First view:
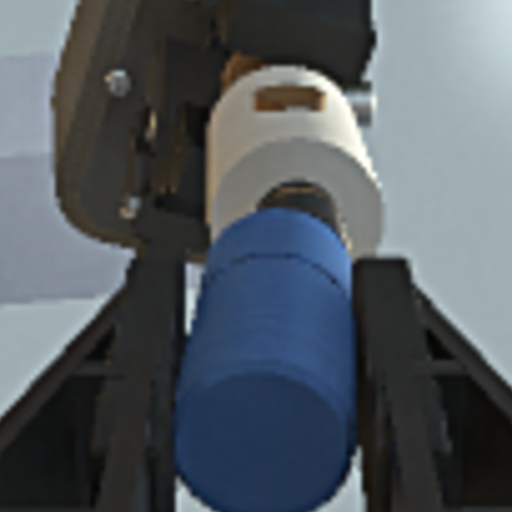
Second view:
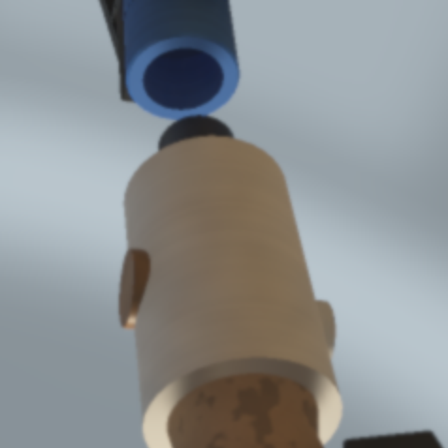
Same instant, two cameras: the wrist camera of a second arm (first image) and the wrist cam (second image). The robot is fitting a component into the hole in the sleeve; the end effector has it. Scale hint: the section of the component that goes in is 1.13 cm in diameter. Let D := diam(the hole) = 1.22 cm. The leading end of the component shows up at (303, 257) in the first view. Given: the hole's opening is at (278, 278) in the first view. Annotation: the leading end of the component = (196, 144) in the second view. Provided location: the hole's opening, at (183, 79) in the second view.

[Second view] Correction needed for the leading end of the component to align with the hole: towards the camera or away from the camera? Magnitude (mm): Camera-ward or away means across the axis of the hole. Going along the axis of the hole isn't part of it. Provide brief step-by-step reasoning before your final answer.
The second view: tip at (196, 144), hole at (183, 79)
The first view: tip at (303, 257), hole at (278, 278)
Let g be the gap along the axis, d the offset away from the second view's camera, and s the offset to the right in the second view
s ≈ 1.0 mm
In the second view it looks 9.4 mm out along the axis: 0.65 g + 0.76 d = 9.4
In the first view it looks 2.8 mm across the axis (right is positive): 0.98 d - 0.2 s = 2.8
Solving: g = 10.9 mm, d = 3.1 mm
Answer: 3.1 mm towards
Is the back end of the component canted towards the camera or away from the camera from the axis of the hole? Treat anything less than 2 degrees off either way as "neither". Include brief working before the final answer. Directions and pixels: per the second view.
If it were straight, the component would be seen about 44° from end-on
It's seen about 40° from end-on
Its back end leans 44 - 40 = 4° towards the camera, so its tip points away from the camera
Answer: towards
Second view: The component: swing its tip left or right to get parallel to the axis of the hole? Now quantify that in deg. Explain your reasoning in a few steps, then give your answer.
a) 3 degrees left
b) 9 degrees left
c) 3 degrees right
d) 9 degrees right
Tip at (196, 144)
50 mm back along its center line: (242, 422)
If it were straight, that would be at (225, 444)
The difference has a component of 19.1 px right
At about 8.8 px/mm, that's 19.1 / 8.8 = 2.2 mm
Its back end leans asin(2.2 / 50) = 3° that way, so its tip points left
Answer: c
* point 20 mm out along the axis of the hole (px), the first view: (284, 216)
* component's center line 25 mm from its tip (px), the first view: (291, 190)
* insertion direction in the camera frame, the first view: [-0.05, 0.41, -0.91]
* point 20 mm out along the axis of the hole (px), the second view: (191, 174)
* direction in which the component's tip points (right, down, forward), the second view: [-0.08, -0.69, 0.72]
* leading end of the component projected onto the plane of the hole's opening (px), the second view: (191, 94)
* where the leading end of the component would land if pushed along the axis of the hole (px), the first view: (301, 293)
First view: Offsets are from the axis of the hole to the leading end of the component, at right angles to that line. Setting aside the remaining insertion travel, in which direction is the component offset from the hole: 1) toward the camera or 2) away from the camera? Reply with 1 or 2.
2
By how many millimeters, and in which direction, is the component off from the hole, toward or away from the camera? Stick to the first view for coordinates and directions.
1.6 mm away from the camera
